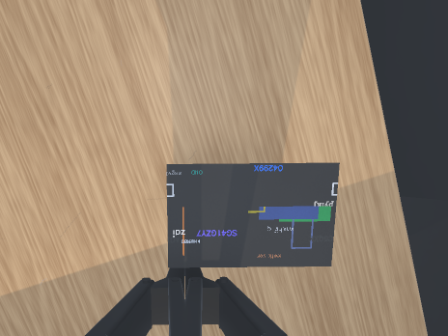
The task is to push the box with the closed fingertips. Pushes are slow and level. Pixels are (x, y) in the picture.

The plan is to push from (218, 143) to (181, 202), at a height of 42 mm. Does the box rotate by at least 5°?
Yes
